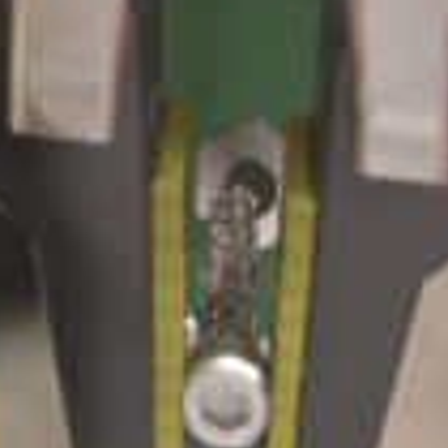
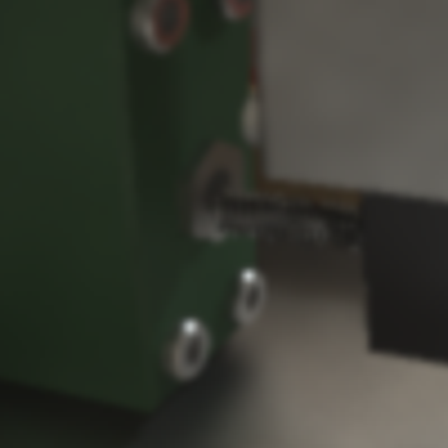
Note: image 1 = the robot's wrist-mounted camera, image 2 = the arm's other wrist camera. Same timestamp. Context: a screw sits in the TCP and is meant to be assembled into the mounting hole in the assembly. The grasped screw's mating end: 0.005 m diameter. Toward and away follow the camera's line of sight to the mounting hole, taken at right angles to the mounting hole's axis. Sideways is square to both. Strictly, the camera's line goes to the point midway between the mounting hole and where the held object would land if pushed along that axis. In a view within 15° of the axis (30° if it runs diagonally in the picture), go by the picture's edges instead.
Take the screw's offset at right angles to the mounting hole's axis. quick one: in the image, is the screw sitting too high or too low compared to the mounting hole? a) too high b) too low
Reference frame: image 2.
b
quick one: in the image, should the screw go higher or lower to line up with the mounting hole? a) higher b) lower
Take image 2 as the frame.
a
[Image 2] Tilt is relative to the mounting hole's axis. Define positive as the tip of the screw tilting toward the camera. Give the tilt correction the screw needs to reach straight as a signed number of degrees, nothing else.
-5
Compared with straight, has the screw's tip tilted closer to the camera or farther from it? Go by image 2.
Closer to the camera.
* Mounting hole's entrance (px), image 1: [250, 189]
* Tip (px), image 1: [233, 210]
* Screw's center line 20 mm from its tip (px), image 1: [229, 310]
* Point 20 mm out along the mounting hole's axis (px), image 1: [227, 283]
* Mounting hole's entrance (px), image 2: [218, 191]
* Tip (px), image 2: [222, 211]
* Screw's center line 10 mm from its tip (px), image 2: [307, 221]
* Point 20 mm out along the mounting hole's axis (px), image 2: [384, 218]
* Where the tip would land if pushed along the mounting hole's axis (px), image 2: [211, 209]
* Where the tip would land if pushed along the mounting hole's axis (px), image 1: [234, 204]
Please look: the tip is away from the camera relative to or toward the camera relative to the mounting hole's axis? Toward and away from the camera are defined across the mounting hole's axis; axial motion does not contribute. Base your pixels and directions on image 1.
Away
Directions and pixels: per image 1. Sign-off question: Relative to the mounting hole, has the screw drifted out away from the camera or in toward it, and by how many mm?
Out away from the camera, 1.9 mm
